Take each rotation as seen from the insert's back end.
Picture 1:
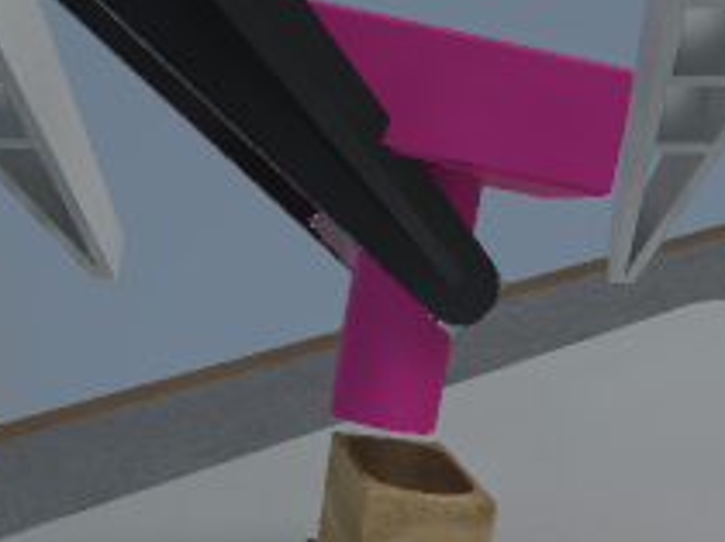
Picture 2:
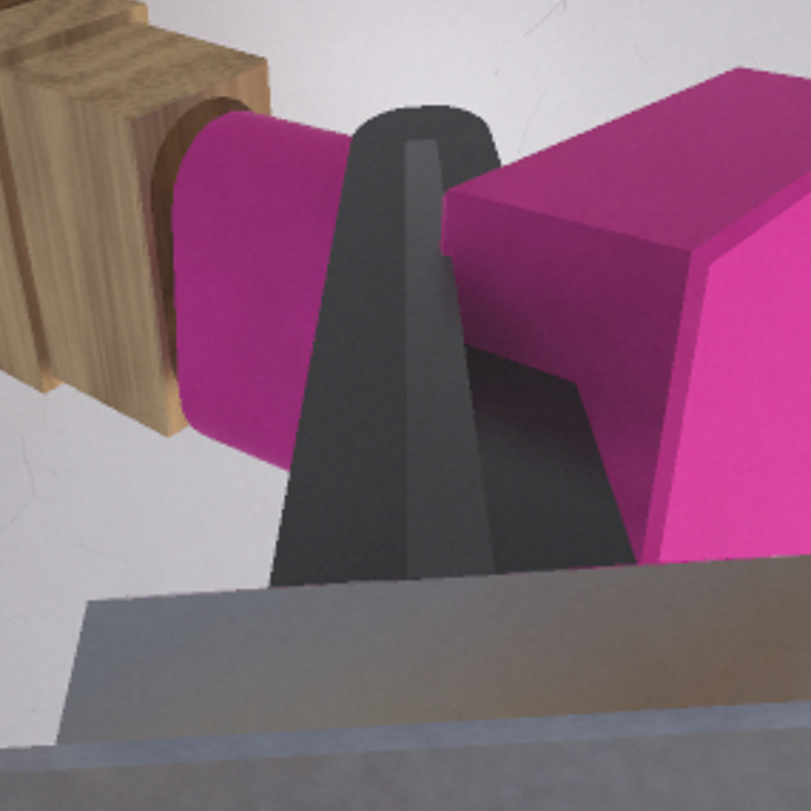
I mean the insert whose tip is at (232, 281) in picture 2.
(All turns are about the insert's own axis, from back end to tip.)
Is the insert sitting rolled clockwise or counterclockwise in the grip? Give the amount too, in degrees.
15 deg clockwise
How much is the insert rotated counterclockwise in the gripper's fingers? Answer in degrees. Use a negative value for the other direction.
-15
